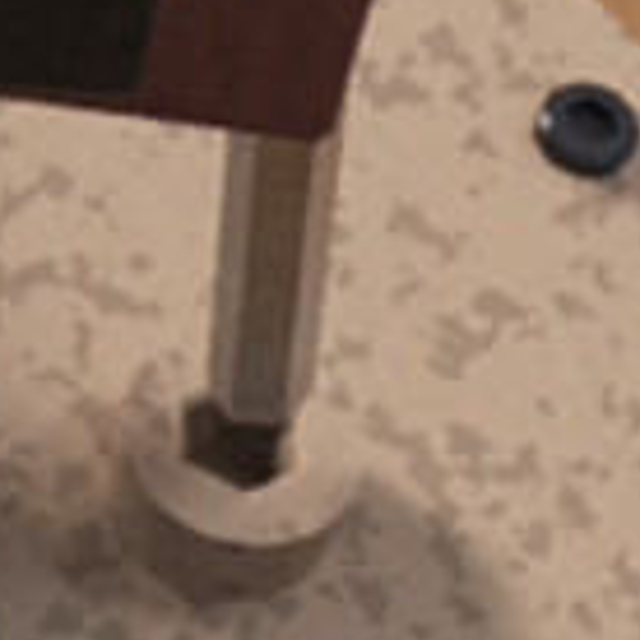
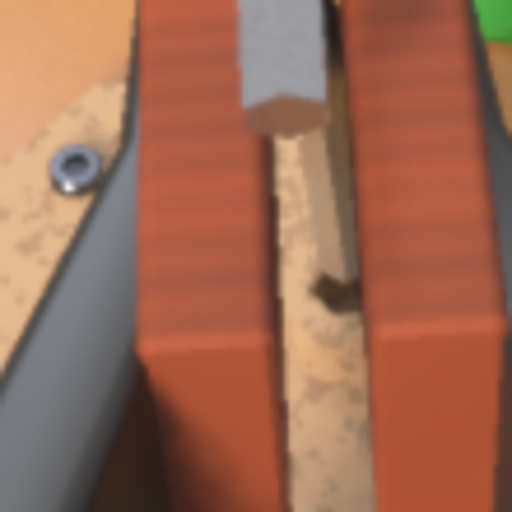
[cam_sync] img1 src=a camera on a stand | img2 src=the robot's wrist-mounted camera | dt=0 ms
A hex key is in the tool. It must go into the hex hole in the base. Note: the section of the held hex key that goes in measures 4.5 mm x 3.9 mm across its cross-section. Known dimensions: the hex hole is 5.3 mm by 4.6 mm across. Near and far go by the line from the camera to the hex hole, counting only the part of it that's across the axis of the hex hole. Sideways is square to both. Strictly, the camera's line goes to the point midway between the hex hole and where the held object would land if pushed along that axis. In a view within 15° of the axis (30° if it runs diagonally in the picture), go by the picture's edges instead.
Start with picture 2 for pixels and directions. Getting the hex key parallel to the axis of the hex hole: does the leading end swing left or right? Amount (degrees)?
3° left

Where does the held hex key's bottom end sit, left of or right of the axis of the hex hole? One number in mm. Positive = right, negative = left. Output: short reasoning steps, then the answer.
Leading end at [344, 256], hex hole at [346, 283]
Gap along the axis ≈ 4.0 mm
Pushed straight in, it lands at [345, 286]
Its miss has a component of 0.9 px left
Scale that way ≈ 12.92 px/mm
Offset = 0.9 / 12.92 = 0.1 mm
Answer: -0.1

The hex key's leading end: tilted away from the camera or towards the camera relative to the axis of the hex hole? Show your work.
If it were straight, the hex key would be seen about 34° from end-on
It's seen about 25° from end-on
Its upper end leans 34 - 25 = 9° towards the camera, so its leading end points away from the camera
Answer: away

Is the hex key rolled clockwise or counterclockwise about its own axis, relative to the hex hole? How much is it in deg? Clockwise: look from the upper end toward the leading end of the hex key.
22° counterclockwise

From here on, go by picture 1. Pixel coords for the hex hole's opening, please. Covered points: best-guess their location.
[244, 434]

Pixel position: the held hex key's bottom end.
[258, 388]

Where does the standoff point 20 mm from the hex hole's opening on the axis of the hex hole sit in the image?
[354, 198]

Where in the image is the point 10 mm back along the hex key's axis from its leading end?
[273, 250]

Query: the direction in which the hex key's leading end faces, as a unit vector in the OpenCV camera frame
[0.09, 0.60, 0.80]

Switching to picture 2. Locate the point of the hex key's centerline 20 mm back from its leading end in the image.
[325, 131]

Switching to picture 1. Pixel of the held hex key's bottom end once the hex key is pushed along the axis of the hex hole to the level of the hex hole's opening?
[238, 432]
